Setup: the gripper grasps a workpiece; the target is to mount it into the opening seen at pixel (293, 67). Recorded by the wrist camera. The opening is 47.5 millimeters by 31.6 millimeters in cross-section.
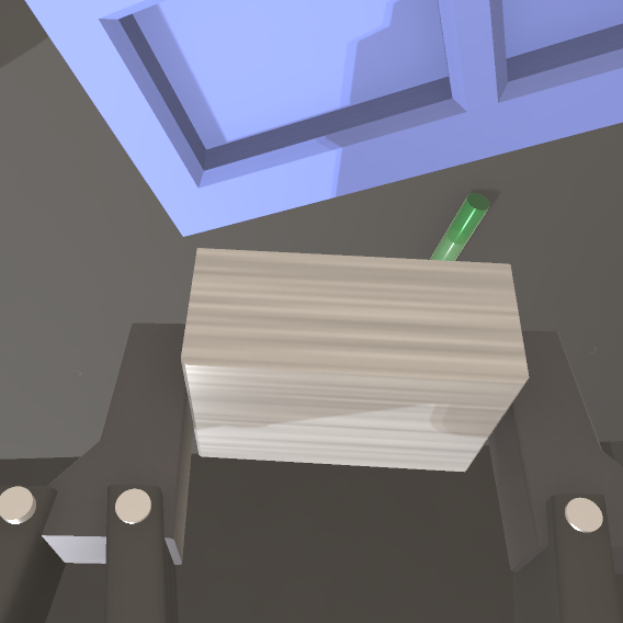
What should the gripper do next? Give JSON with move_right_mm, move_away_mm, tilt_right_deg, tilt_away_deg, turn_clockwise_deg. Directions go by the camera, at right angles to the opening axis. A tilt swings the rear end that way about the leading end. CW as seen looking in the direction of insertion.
{"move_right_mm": -7.3, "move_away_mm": -24.7, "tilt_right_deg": 2, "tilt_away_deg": 0, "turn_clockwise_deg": -21}

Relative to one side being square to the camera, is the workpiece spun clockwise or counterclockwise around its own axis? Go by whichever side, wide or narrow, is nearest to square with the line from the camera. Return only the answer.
clockwise

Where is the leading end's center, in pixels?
(341, 315)

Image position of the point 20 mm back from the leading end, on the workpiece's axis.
(341, 419)

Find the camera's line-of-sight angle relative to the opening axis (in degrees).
33 degrees

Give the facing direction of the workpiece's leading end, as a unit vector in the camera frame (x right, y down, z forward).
[0.06, -0.86, 0.50]

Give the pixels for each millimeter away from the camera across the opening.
5.7

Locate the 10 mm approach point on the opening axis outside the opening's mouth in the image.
(292, 106)

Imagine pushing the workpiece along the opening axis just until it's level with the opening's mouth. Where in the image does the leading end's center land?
(336, 184)

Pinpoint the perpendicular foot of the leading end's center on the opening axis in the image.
(292, 207)

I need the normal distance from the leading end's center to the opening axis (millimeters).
25.8 mm
